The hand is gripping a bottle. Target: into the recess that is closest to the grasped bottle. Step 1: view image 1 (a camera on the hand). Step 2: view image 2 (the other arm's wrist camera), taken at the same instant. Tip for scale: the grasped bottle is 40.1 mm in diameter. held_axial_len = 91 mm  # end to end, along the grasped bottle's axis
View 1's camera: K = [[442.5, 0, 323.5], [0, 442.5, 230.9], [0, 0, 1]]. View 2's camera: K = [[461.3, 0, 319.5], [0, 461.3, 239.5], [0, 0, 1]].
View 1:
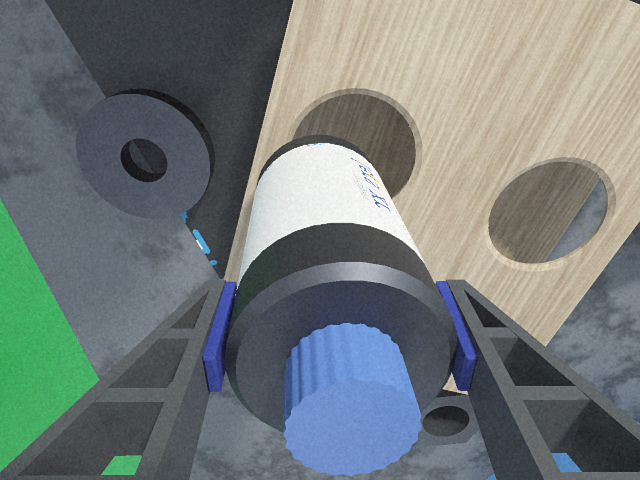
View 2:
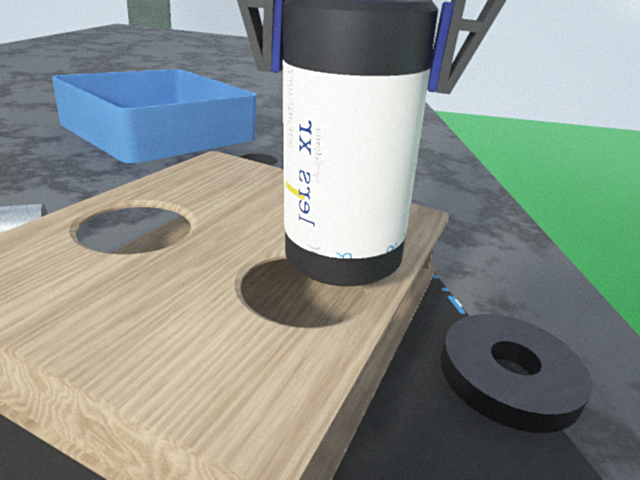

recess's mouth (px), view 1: (353, 159)
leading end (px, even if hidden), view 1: (318, 193)
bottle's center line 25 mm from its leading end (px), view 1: (323, 227)
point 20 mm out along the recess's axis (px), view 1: (357, 183)
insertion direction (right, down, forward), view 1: [-0.01, -0.49, 0.87]
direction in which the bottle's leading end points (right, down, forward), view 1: [-0.07, -0.45, 0.89]
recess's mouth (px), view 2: (303, 283)
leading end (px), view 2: (343, 255)
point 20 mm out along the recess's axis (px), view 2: (308, 232)
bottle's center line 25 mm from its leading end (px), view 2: (347, 189)
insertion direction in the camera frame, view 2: [-0.09, 0.87, 0.48]
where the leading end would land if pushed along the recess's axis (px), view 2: (340, 275)
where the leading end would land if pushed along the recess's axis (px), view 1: (318, 183)
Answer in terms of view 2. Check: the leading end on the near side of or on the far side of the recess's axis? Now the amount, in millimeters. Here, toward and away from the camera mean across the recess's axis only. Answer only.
7.7 mm to the far side
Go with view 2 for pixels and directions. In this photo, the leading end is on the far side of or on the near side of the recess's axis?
far side
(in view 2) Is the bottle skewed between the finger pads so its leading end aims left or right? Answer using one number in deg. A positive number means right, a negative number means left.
3
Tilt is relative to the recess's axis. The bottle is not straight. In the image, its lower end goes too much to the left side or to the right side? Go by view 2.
right
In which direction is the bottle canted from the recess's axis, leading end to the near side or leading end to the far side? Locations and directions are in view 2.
far side
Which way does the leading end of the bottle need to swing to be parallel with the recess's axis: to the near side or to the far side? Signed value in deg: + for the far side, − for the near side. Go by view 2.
-2
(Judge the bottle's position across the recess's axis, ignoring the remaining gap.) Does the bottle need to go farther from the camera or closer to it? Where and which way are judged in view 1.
Closer to the camera, by 7.5 mm.
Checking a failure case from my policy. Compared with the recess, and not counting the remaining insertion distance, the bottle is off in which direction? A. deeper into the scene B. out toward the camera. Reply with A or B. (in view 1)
A
